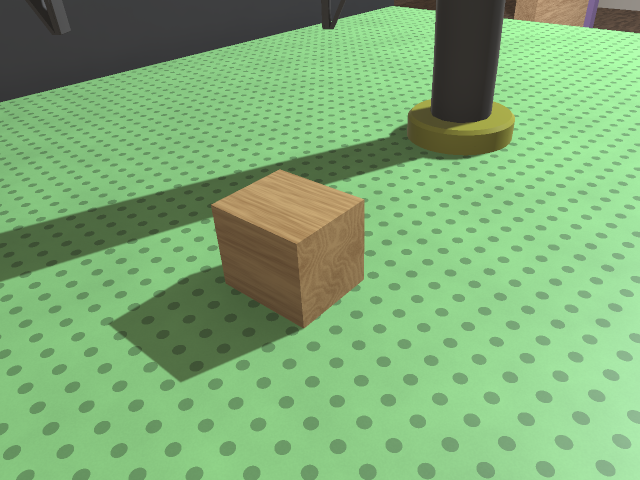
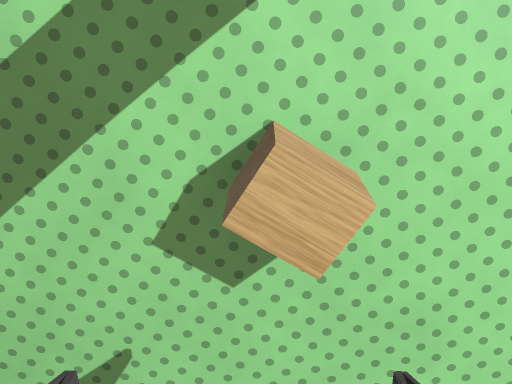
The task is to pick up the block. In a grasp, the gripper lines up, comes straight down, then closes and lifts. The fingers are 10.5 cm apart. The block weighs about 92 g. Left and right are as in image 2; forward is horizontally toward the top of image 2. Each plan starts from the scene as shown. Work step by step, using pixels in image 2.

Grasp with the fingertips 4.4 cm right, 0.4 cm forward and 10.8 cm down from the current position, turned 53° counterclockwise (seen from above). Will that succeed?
Open fingertips: (268, 289) and (389, 153)
Their height above the table: 3.0 cm
Way in: clear.
The fingers overlap it by 2.2 cm from their tips.
Width at the pads: 4.9 cm
Once gripped, the pads press on it head-on.
Weight: about 92 g
Center of mass: (295, 196), 2.3 cm horizontally from the middle of where it's gripped
The pads can hold that.
Answer: Yes

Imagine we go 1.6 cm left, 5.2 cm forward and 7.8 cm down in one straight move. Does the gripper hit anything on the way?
Path of the gripper's tip: (234, 379) to (207, 159)
Height above the table: 13.8 cm to 6.0 cm
Nothing is in the way.
Answer: No.

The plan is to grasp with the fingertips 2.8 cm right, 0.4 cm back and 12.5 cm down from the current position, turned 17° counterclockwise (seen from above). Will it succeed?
Open fingertips: (210, 248) and (379, 202)
Their height above the table: 1.3 cm
Way in: clear.
The fingers overlap it by 3.8 cm from their tips.
They meet a corner or a slope.
That's too steep for friction to hold.
Answer: No

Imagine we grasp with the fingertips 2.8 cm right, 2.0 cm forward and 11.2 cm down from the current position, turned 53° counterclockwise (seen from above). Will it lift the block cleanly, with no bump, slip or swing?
Open fingertips: (240, 263) and (359, 121)
Their height above the table: 2.6 cm
Way in: clear.
The fingers overlap it by 2.5 cm from their tips.
Width at the pads: 5.0 cm
Once gripped, the pads press on it about 5° from head-on.
Weight: about 92 g
Center of mass: (295, 196), 0.1 cm horizontally from the middle of where it's gripped
The pads can hold that.
Answer: Yes
